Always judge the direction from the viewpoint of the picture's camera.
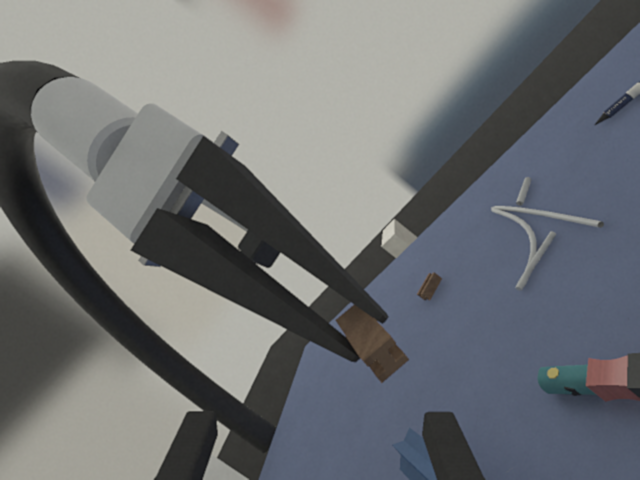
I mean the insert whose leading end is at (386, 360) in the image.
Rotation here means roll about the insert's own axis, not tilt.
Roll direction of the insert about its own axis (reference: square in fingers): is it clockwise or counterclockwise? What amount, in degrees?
clockwise, 18.3°
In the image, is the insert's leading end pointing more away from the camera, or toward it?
toward
